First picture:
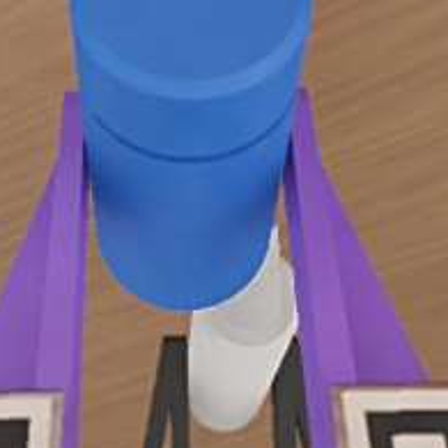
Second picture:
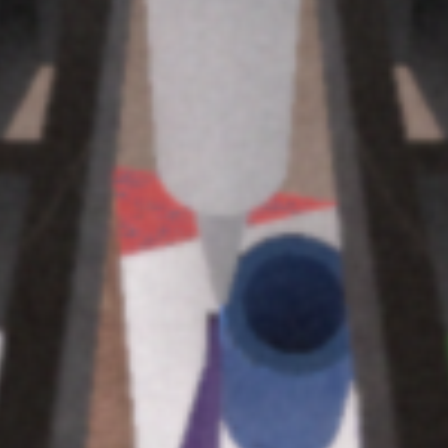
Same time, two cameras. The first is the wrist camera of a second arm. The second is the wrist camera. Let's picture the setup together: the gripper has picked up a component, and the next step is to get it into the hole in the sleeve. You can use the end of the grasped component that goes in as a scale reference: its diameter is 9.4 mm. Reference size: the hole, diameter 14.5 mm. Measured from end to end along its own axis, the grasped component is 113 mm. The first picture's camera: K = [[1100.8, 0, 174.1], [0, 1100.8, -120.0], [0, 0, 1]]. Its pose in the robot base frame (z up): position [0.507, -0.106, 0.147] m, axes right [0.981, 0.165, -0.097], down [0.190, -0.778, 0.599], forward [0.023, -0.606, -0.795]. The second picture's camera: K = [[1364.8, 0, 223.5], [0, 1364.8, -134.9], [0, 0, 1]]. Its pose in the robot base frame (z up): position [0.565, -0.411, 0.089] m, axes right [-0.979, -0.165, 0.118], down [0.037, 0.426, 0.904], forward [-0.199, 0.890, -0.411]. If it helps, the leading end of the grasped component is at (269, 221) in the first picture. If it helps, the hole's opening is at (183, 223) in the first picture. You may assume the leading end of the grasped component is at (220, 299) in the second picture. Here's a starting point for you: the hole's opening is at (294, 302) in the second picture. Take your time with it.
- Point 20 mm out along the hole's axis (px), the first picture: (182, 284)
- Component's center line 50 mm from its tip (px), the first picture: (243, 317)
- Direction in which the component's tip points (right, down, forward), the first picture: [0.01, -0.56, -0.83]
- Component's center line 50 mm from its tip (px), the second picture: (222, 97)
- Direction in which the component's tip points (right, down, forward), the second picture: [-0.01, 0.69, 0.73]
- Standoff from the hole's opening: 0.7 mm
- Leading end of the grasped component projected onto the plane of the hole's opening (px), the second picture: (220, 300)
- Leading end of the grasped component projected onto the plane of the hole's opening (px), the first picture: (270, 219)

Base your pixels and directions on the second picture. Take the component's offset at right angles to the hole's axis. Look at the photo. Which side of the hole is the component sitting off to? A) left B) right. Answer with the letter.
A

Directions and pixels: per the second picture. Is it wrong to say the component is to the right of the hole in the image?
Yes

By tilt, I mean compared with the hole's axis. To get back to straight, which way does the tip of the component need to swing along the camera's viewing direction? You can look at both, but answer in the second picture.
Away from the camera

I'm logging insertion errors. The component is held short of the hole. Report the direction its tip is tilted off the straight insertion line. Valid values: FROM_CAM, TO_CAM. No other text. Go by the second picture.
TO_CAM
